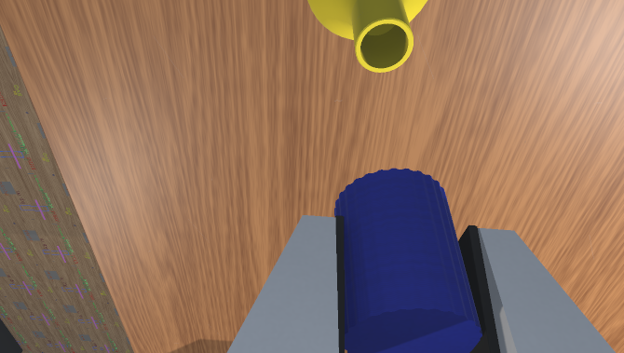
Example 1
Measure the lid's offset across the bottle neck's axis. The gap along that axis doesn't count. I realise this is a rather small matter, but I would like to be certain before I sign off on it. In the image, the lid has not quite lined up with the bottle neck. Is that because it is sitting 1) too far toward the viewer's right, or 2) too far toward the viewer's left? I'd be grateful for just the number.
2
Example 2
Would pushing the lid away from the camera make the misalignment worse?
Yes
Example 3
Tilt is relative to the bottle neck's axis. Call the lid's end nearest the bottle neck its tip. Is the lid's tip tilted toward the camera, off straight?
Yes.
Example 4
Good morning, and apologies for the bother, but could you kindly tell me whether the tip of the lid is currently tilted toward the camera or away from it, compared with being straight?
Toward
